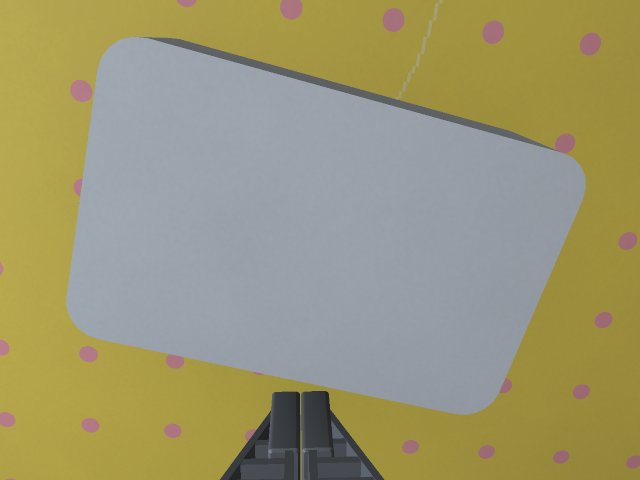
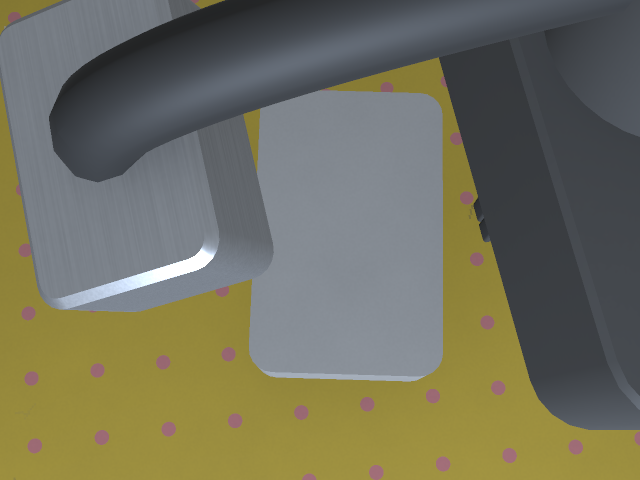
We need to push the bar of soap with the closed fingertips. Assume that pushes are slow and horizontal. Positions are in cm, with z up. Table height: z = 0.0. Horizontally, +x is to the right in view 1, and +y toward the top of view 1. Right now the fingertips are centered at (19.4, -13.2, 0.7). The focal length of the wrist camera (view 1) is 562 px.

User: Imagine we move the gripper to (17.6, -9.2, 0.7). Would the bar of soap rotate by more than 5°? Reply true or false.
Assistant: true
